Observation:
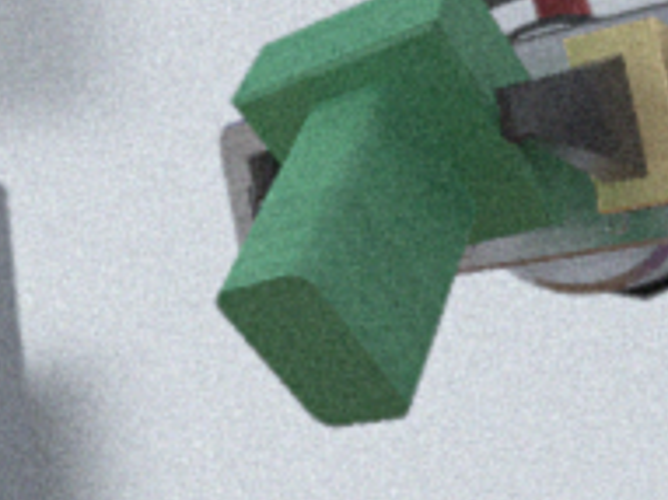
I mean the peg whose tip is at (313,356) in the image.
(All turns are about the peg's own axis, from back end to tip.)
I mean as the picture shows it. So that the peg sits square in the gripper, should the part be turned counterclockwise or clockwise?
clockwise
